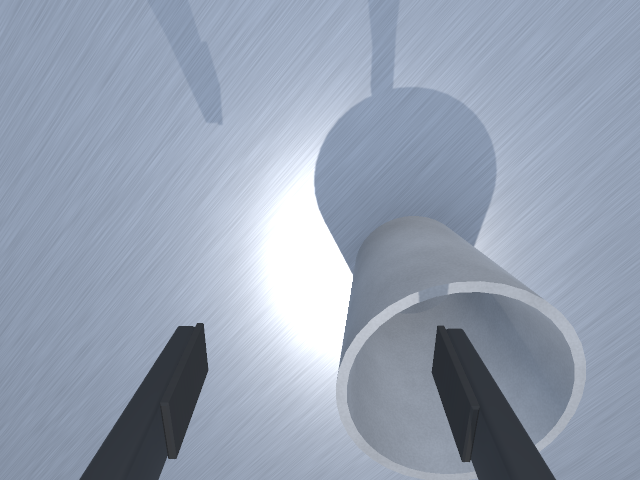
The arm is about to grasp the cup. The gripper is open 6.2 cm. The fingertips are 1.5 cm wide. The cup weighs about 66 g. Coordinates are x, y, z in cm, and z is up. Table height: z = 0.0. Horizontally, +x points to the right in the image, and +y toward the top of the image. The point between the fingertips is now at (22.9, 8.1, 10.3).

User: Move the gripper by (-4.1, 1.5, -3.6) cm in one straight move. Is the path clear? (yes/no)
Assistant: no

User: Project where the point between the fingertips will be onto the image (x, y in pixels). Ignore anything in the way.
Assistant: (196, 244)
